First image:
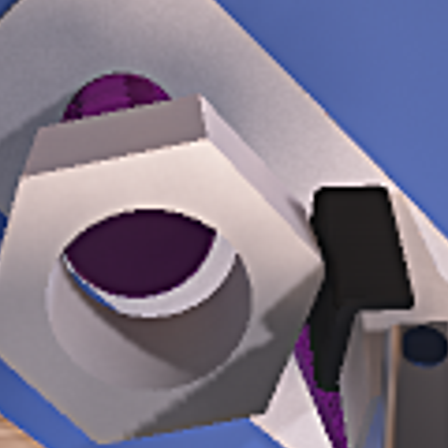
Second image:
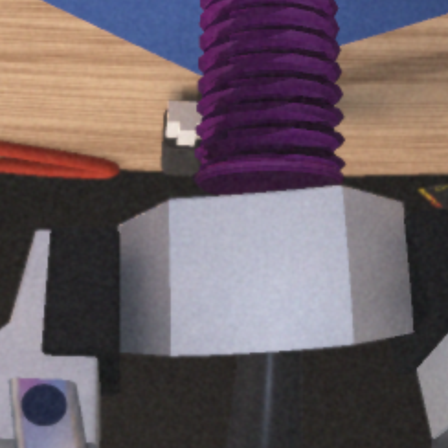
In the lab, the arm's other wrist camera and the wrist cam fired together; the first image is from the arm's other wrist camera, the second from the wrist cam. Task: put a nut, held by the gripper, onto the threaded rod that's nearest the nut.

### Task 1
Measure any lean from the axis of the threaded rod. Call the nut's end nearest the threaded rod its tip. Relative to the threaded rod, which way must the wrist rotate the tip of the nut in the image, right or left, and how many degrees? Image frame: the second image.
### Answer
Right, 4 degrees

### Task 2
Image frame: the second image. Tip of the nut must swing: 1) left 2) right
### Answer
2

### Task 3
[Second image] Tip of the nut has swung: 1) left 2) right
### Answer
1

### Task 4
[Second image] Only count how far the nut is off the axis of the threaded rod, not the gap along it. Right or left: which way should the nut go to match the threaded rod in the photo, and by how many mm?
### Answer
Right, 1.1 mm

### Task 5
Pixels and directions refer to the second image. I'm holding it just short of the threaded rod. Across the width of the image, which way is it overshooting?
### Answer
To the left.

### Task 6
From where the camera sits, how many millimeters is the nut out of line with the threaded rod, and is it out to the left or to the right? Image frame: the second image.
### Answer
1.1 mm, to the left
